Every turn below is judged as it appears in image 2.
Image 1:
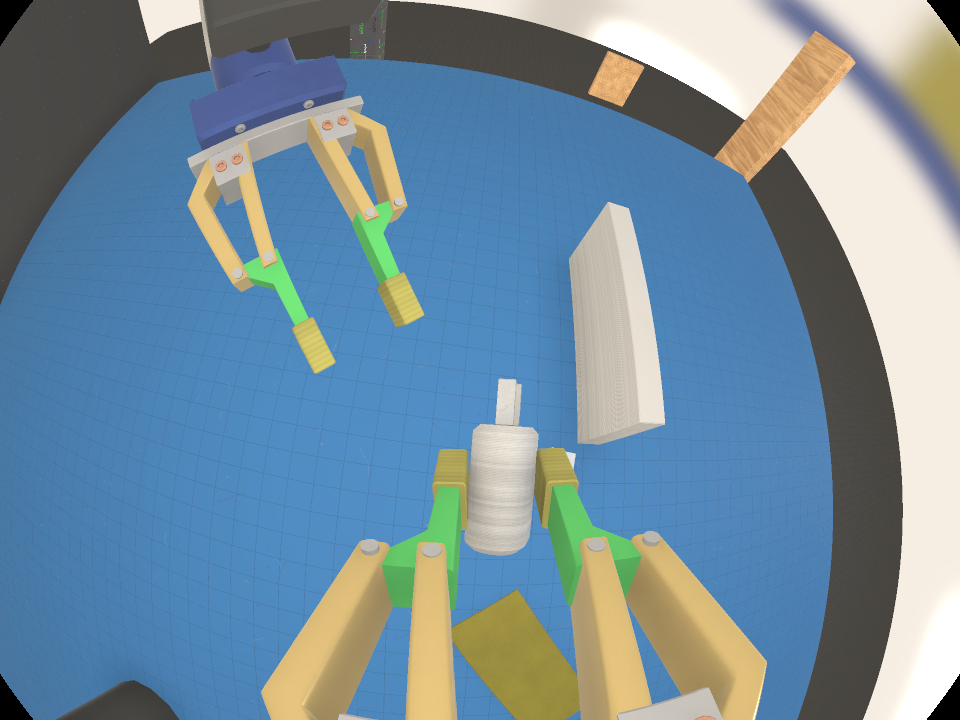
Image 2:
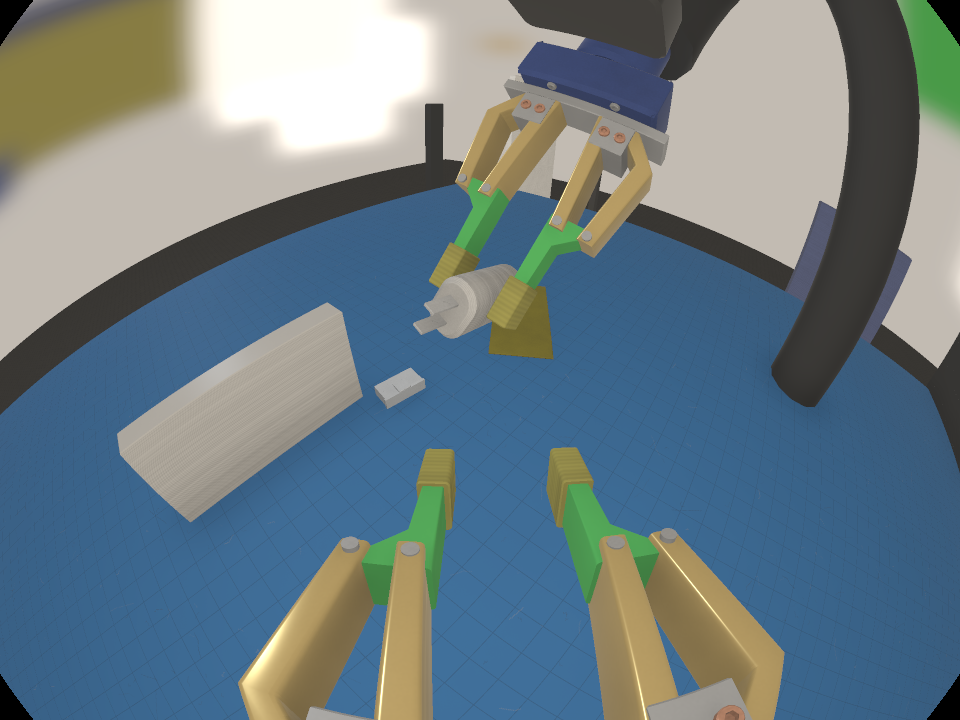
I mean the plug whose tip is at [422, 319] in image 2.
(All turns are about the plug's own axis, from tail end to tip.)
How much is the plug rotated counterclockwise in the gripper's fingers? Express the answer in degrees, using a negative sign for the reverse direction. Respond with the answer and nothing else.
-15
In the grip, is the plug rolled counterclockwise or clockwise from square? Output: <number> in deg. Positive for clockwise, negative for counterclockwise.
15
